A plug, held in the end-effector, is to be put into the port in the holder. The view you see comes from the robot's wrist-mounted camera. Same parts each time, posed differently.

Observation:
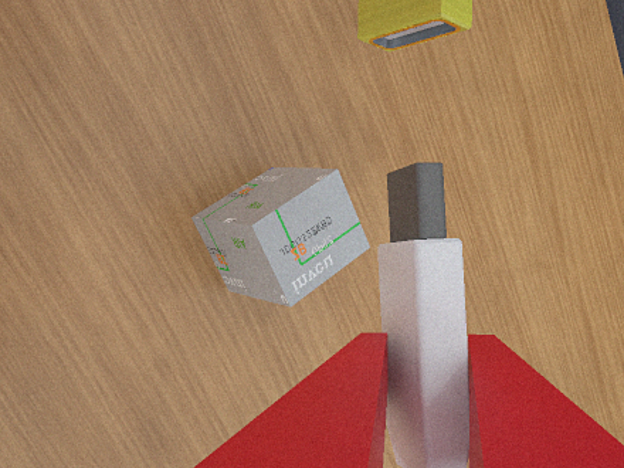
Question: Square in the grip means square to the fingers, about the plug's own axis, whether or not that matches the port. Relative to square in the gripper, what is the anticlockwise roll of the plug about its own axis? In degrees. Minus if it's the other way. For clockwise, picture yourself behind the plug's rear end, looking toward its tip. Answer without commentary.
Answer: -22.6
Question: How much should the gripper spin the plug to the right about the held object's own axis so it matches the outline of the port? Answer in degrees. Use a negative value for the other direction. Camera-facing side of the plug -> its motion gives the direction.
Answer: 28.6
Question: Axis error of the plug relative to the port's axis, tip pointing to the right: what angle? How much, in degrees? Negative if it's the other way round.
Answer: -3.9
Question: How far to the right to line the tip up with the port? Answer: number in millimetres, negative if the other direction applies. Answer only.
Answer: -0.4
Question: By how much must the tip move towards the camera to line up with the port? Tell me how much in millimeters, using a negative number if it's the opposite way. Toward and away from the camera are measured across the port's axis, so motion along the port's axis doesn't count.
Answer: 1.6

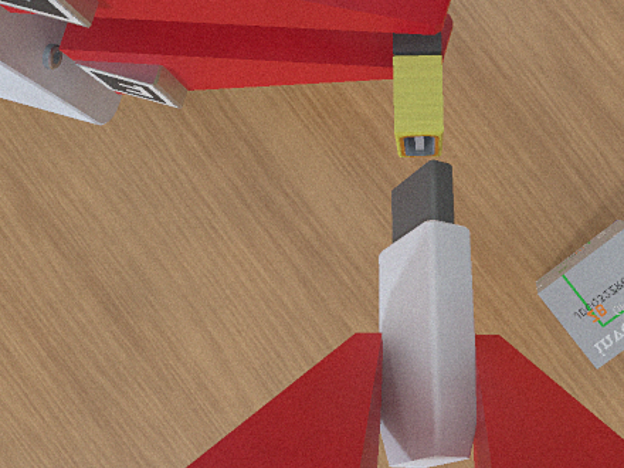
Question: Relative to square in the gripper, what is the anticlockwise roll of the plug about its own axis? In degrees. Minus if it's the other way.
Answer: -31.1
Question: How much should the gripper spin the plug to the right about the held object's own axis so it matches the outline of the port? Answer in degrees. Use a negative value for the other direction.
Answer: -31.7
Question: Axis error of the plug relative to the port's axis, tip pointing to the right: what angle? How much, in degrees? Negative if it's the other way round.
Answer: -0.3
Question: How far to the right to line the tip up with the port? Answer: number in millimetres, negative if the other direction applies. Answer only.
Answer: -0.1
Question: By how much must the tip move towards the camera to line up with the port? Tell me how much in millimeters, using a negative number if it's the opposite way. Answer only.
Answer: 4.5

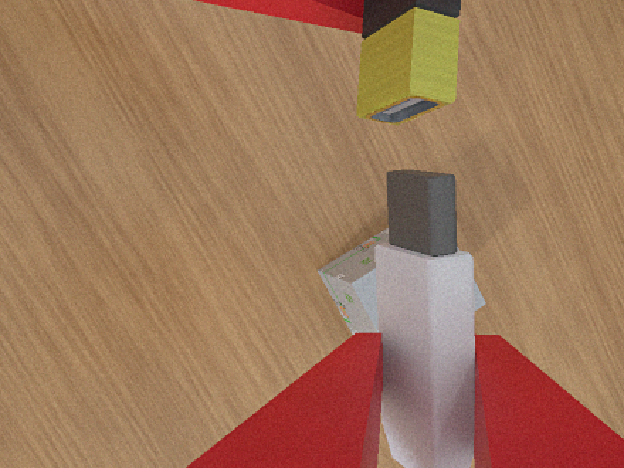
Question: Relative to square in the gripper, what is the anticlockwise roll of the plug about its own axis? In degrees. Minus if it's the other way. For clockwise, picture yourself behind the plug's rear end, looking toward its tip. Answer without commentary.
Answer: -31.7
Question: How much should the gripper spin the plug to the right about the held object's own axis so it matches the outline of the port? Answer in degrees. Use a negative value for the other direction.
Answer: -0.6
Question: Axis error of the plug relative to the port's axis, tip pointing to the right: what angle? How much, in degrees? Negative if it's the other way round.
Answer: -5.4
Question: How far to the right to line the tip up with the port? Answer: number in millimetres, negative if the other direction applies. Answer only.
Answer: -3.0
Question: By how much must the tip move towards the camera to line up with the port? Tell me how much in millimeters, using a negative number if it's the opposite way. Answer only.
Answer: -0.6

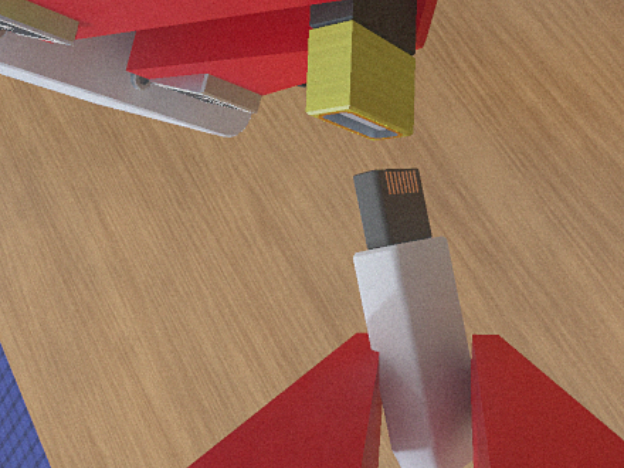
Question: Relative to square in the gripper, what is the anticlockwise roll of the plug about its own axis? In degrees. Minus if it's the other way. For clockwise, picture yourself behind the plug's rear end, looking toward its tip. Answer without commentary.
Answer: 29.0
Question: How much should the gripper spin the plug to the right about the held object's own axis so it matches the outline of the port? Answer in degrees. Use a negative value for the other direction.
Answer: -0.3
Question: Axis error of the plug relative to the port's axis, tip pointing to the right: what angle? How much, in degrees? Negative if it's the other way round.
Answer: -13.1
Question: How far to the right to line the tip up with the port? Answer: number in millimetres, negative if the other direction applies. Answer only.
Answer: -4.1
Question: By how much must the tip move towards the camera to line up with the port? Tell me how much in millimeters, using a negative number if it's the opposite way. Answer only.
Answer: 6.8

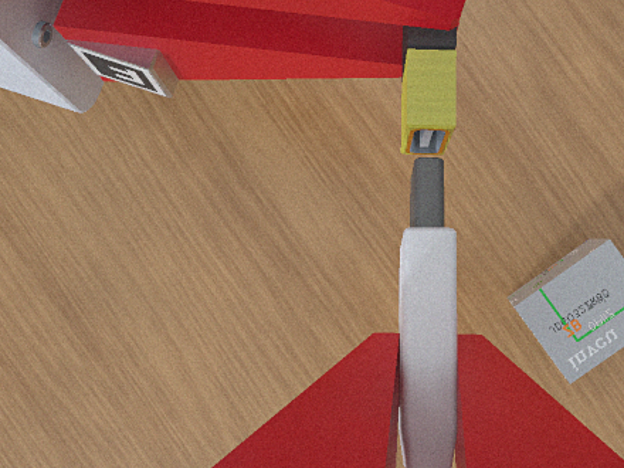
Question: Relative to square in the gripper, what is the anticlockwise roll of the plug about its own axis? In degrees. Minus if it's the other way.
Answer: -4.2
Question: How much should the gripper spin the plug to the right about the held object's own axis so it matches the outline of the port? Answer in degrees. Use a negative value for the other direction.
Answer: 0.6
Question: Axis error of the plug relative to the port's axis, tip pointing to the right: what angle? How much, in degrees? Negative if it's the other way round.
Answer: -0.5
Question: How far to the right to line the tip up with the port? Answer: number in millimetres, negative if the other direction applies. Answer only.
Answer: 0.0
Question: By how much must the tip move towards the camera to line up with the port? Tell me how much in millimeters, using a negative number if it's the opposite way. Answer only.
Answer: -0.1

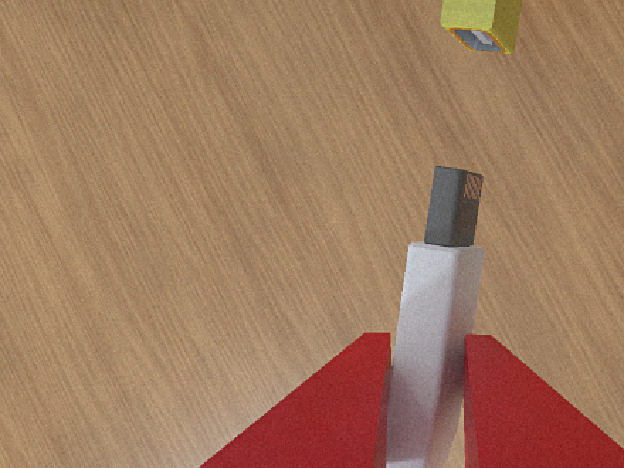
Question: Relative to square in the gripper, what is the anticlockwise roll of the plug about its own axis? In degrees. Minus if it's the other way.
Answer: 16.8
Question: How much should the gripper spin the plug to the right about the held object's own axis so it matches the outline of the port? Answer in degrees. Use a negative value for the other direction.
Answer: 0.0
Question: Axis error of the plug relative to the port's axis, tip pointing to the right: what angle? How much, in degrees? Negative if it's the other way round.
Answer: -0.1
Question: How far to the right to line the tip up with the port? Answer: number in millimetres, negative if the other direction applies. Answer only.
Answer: -0.1
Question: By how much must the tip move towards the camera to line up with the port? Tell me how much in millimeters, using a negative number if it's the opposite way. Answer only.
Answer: 0.1

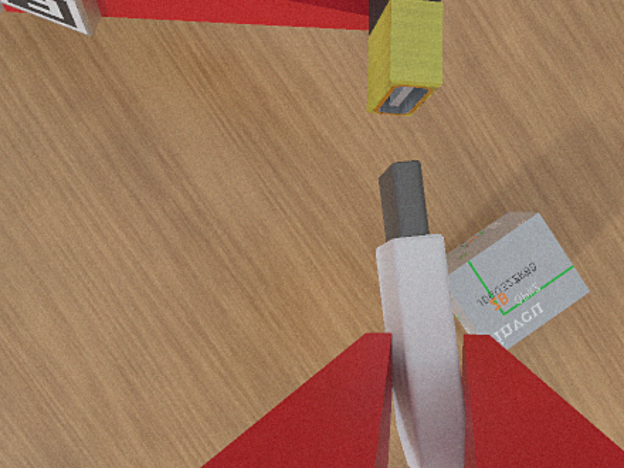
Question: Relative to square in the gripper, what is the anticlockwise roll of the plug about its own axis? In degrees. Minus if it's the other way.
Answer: -12.7
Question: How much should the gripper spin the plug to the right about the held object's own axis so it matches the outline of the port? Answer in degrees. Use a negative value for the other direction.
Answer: 3.0
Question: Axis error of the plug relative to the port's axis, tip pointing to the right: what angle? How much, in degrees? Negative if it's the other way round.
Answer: -7.9
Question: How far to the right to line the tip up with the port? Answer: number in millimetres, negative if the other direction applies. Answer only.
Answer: 0.4
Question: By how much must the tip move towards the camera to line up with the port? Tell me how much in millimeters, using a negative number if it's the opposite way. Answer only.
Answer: 6.0

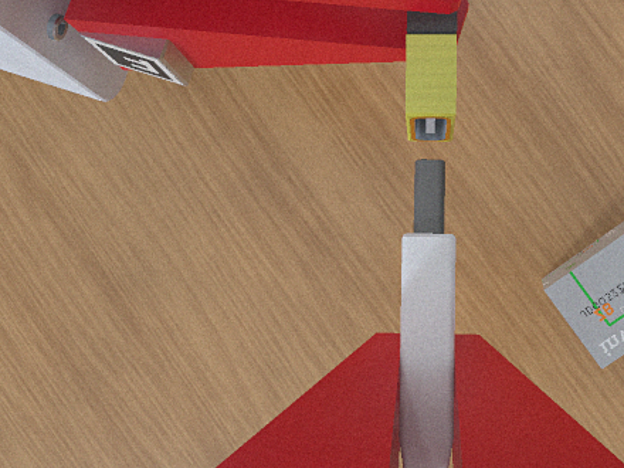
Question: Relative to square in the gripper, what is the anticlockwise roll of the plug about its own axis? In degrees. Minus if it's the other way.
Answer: 0.0
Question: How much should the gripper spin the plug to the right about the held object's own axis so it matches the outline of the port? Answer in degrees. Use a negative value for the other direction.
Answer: 0.0
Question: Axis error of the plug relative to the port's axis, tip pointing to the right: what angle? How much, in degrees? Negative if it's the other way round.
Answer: 0.0
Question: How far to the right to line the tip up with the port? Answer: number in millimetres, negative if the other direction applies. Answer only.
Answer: 0.0
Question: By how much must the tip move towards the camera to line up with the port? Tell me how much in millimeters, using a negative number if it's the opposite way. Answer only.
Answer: 0.0
